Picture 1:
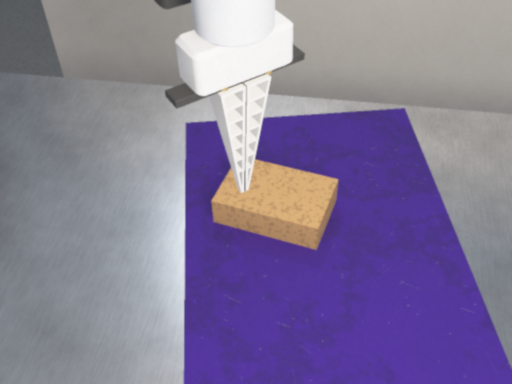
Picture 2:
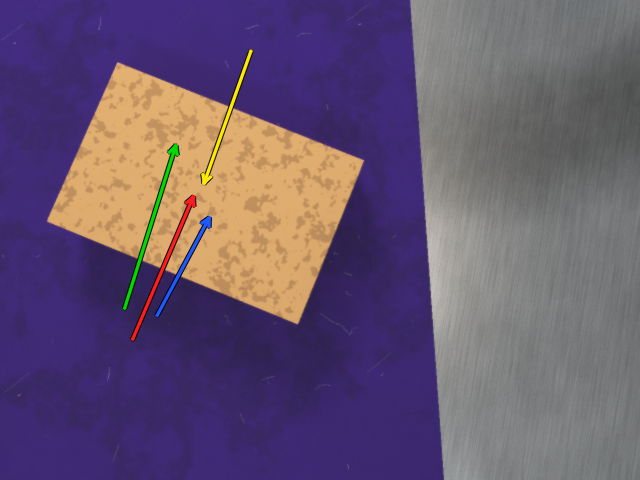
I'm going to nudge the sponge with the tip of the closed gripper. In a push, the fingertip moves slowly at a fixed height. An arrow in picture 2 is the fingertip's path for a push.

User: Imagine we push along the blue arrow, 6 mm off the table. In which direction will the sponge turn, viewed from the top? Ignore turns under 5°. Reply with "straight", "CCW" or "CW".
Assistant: straight
